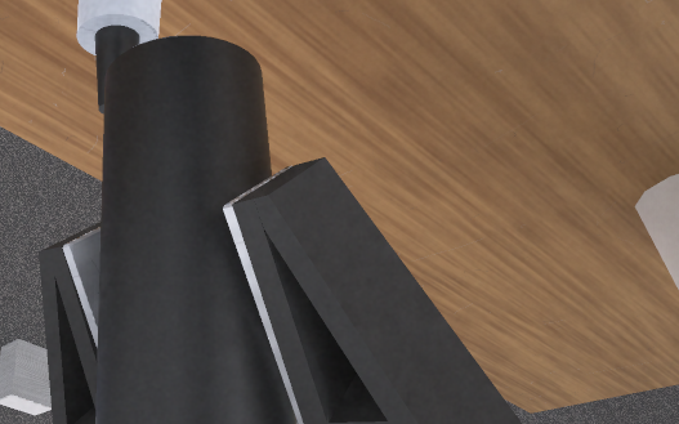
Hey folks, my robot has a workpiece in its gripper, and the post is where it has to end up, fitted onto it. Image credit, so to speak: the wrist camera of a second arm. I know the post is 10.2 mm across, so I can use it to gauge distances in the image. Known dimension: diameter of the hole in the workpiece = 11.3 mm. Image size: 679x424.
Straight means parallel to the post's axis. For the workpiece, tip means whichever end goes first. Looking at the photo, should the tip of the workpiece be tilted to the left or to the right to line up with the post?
To the right.
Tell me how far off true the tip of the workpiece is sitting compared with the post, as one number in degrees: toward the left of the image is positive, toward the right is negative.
2.3°
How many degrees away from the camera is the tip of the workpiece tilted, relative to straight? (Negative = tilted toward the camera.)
1.9°
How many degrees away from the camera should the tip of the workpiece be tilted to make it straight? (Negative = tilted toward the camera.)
-1.9°
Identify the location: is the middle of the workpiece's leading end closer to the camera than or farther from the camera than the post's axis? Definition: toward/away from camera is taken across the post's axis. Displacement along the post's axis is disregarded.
closer
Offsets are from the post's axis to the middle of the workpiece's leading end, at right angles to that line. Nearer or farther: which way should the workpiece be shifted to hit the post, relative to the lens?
Farther
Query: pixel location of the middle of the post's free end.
(112, 109)
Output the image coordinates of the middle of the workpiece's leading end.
(181, 79)
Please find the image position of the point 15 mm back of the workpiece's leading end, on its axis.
(187, 228)
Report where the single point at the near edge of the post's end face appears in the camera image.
(112, 103)
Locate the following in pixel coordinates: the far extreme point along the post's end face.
(113, 116)
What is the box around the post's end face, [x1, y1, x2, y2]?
[98, 103, 127, 116]
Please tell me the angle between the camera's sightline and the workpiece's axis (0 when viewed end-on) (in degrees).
57.7
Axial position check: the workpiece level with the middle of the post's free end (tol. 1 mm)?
yes
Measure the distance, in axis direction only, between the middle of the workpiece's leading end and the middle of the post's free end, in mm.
0.5
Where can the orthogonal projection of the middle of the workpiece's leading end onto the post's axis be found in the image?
(112, 114)
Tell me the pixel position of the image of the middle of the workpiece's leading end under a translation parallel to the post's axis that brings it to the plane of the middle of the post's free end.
(182, 74)
